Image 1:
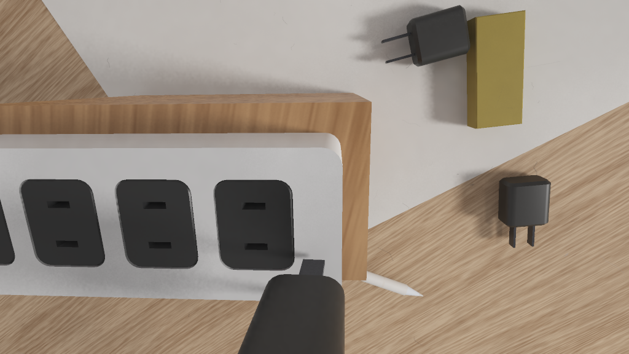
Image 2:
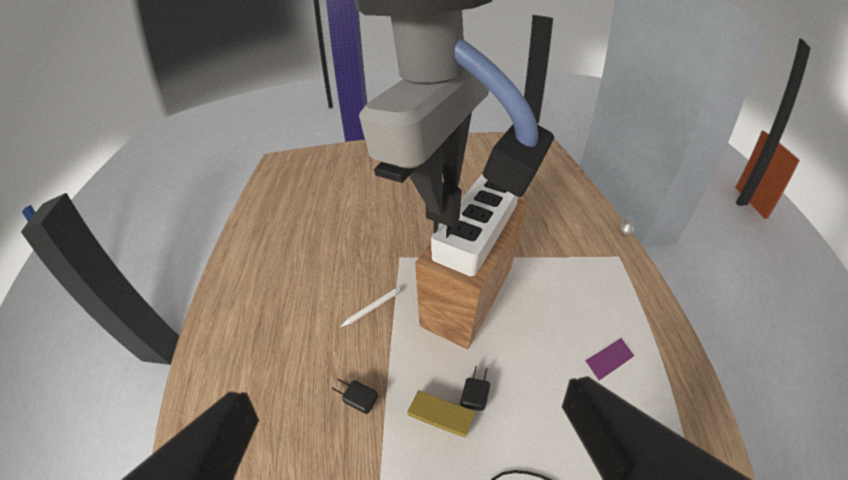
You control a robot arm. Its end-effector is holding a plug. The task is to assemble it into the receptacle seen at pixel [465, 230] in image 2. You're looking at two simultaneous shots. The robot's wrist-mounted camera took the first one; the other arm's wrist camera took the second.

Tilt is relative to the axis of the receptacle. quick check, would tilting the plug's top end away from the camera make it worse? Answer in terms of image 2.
yes

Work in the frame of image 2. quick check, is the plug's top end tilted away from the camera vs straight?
yes

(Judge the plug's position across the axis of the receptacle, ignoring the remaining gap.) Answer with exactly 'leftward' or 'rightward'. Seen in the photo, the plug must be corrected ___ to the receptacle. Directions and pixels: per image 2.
rightward

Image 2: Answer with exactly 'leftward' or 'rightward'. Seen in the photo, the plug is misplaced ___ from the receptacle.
leftward

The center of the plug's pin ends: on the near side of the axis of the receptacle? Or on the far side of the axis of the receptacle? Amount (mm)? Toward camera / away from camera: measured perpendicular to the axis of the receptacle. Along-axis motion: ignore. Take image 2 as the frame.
Near side, 9.2 mm

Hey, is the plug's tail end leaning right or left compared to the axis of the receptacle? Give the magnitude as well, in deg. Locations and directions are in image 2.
Right, 1 degree
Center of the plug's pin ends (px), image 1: (314, 280)
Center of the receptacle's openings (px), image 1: (254, 226)
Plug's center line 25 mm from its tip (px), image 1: (302, 342)
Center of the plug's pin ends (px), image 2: (441, 234)
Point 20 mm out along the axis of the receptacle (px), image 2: (467, 213)
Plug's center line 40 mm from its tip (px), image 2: (443, 197)
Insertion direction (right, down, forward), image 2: [0.01, 0.71, 0.70]
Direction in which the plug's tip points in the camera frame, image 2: [0.00, 0.74, 0.67]
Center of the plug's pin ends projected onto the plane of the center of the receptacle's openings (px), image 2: (441, 235)
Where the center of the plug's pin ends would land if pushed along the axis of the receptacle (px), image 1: (314, 276)
